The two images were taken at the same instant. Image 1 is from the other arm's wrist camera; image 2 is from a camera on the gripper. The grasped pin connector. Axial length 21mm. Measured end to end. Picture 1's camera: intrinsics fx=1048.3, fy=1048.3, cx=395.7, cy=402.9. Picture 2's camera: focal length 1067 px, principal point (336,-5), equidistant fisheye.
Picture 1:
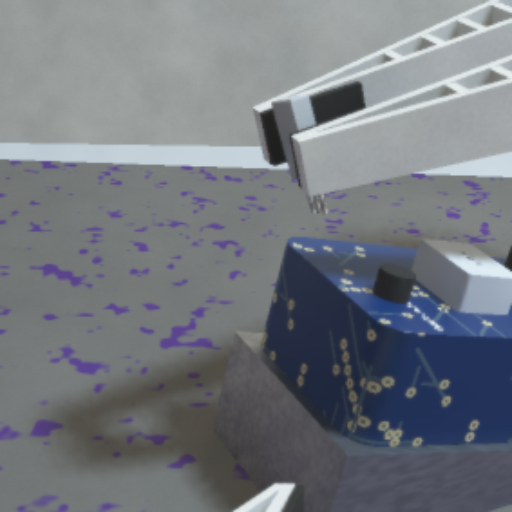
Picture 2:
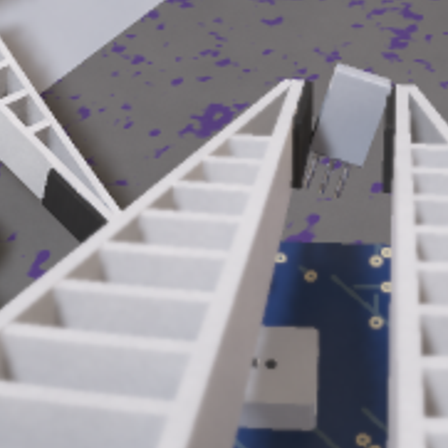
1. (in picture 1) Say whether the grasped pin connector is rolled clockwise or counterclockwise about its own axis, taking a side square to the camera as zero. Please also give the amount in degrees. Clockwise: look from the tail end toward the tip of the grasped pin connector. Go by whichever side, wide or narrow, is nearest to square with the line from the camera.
23° counterclockwise

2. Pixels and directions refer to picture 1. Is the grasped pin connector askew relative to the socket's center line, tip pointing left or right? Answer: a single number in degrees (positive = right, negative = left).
30

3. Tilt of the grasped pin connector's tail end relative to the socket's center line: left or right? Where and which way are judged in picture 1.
Left

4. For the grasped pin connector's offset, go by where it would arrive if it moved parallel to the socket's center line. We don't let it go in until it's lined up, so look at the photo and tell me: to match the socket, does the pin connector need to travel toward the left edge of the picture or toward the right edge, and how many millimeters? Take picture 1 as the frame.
Toward the right edge, 29.3 mm

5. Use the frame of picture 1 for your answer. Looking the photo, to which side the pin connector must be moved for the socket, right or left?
Right

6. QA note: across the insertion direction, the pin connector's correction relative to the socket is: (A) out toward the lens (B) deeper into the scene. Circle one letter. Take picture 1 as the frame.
B

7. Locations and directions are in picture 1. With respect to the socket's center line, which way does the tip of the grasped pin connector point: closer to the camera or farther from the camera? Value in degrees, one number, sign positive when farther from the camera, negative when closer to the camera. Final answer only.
-1

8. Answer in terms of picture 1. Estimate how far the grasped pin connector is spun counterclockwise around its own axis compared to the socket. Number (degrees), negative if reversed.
-2
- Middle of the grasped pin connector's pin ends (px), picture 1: (319,213)
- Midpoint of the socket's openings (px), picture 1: (470,258)
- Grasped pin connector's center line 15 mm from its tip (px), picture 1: (297,130)
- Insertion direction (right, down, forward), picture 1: [-0.28, 0.87, 0.40]
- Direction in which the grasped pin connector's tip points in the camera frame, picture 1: [0.23, 0.91, 0.35]
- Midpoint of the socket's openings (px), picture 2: (253,363)
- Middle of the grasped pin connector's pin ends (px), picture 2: (321,192)
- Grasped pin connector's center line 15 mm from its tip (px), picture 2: (352,107)
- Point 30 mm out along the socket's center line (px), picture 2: (240,230)
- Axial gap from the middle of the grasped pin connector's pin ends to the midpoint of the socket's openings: 2.7 mm
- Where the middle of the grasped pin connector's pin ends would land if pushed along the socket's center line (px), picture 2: (321,203)
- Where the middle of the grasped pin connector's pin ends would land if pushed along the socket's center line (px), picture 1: (315,227)
